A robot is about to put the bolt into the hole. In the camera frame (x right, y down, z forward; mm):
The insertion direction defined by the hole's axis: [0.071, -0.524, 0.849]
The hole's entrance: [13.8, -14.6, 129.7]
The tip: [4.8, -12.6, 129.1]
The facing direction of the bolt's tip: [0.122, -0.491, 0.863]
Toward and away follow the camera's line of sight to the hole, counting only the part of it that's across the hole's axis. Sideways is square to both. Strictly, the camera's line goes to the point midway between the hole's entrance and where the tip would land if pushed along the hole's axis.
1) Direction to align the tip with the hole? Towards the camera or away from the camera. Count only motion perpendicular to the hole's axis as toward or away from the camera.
Towards
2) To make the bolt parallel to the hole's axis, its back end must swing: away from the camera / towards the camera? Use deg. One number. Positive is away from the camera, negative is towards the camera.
2
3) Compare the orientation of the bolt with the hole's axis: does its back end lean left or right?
Left
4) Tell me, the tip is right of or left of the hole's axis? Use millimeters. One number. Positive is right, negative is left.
-9.0
